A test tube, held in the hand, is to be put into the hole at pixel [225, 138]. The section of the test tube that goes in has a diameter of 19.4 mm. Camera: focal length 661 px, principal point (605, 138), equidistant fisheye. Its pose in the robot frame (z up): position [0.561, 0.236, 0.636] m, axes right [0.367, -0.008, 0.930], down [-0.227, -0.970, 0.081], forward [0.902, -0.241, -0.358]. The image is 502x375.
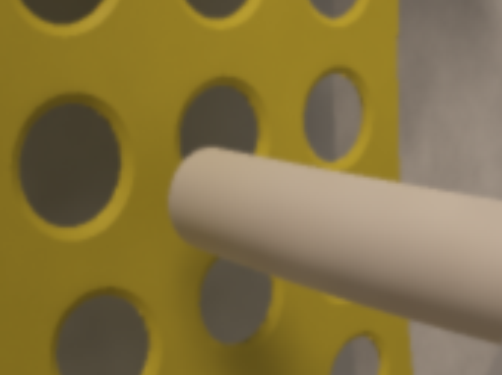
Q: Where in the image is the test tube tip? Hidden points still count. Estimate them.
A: (205, 197)
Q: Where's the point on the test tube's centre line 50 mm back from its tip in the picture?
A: (408, 251)
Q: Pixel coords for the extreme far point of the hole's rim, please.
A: (263, 147)
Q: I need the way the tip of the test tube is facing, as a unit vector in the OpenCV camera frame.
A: [-0.94, -0.11, 0.32]
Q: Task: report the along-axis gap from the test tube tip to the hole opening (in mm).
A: 12 mm
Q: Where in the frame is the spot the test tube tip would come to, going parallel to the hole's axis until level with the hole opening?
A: (174, 189)
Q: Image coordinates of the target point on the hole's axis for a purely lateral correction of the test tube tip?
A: (258, 143)
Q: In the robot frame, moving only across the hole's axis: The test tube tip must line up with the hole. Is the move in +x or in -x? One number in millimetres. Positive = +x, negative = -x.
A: 15
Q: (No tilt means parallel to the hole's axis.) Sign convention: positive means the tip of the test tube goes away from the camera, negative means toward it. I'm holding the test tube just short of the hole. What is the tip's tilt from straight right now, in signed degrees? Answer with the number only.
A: -2
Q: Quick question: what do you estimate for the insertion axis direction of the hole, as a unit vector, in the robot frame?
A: [0.00, 0.00, -1.00]
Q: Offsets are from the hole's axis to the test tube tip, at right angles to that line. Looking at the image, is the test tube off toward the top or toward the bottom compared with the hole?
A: It's off toward the bottom of the image.
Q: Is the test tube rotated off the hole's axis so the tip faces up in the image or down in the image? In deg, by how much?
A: up, 1 degree
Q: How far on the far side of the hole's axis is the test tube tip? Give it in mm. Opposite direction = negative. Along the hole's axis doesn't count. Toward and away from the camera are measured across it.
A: -11
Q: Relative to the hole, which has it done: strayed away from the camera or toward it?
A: toward
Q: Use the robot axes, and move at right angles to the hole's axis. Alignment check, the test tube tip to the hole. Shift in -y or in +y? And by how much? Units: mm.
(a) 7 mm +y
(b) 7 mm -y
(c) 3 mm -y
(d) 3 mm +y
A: a
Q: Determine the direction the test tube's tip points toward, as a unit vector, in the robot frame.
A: [-0.03, 0.03, -1.00]
